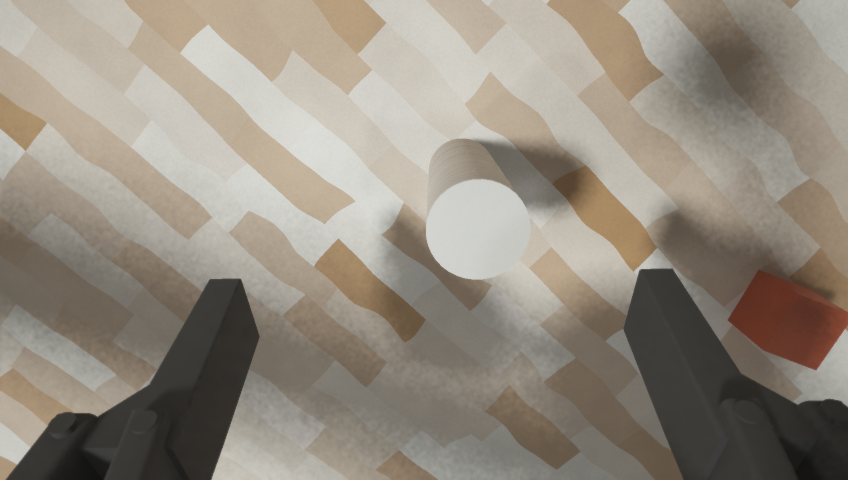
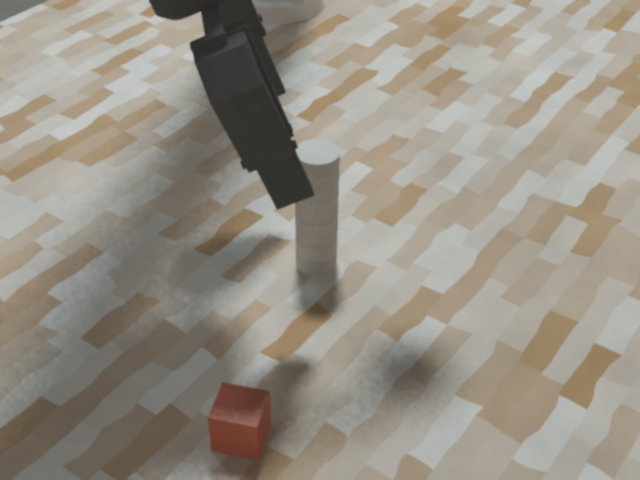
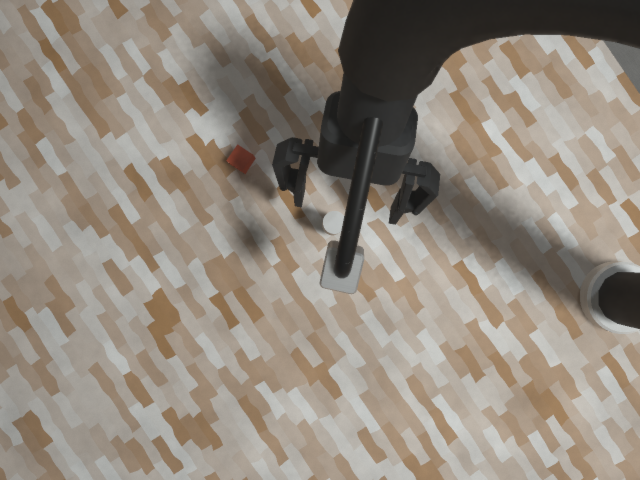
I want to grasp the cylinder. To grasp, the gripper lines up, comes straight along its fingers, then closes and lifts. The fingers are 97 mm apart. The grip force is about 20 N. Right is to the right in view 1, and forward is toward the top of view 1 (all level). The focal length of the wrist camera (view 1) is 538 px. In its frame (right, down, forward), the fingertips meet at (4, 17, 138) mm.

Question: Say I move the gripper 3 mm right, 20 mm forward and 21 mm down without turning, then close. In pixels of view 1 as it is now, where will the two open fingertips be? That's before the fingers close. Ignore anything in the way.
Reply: (277, 215) and (621, 206)

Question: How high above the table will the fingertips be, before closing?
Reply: 63 mm

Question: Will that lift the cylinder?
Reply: Yes.
